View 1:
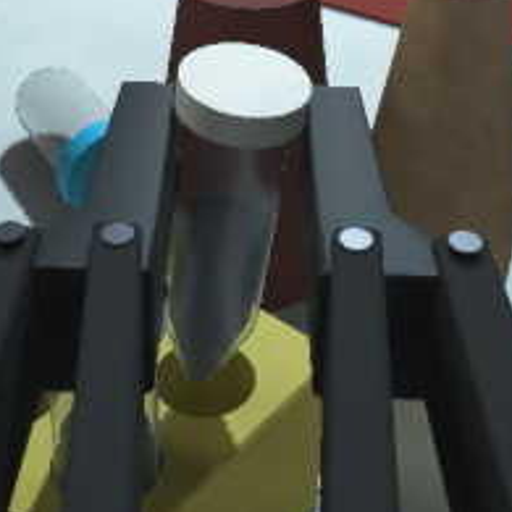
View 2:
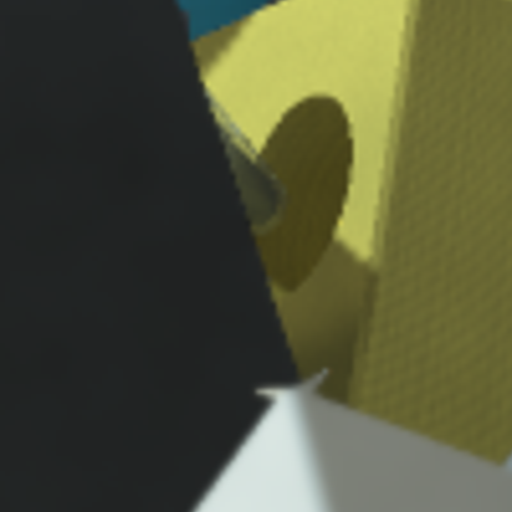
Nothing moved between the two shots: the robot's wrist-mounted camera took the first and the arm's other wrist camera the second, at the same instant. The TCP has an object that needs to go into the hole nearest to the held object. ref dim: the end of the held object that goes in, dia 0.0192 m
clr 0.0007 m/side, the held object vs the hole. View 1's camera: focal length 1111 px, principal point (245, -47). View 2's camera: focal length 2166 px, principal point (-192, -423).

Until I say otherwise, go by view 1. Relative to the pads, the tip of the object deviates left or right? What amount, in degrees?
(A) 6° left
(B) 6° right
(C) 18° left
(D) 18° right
A
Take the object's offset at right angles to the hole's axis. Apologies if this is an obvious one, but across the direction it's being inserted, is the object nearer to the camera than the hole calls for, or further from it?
nearer
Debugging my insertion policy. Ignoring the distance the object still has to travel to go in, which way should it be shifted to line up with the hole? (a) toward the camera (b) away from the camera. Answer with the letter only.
b
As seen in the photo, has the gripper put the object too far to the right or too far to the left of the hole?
It has put it too far to the left.
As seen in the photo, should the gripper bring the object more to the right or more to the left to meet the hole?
It should bring it more to the right.
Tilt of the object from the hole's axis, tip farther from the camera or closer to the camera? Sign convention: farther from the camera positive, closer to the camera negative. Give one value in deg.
3
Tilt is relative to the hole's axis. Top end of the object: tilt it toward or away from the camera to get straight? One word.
away
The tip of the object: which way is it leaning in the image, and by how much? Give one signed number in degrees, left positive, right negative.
6°
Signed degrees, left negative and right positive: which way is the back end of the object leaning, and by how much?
+6°
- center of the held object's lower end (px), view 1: (197, 375)
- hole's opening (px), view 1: (204, 377)
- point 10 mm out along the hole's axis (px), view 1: (205, 338)
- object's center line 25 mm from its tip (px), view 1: (213, 279)
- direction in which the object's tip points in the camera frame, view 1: [-0.13, 0.89, 0.43]
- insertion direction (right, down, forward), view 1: [-0.02, 0.92, 0.40]
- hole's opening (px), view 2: (293, 194)
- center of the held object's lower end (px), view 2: (272, 208)
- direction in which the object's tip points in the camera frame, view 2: [0.85, 0.47, 0.24]
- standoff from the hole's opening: 1.9 mm
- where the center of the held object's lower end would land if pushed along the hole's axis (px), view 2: (289, 215)
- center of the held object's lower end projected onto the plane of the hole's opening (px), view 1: (197, 383)
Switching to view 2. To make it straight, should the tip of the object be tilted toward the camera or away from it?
The tip should be tilted 5° toward the camera.
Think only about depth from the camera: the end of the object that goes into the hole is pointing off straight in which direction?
Away from the camera
